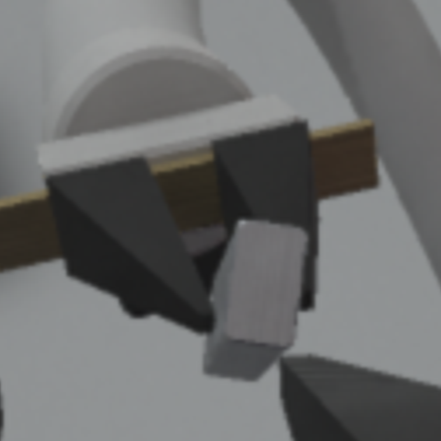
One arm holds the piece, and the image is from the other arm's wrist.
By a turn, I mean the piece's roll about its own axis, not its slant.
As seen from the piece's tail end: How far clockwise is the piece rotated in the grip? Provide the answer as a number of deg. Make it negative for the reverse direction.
-22
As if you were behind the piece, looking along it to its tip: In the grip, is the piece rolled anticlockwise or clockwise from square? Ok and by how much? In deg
22 degrees anticlockwise
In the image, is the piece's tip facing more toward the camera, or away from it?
Toward
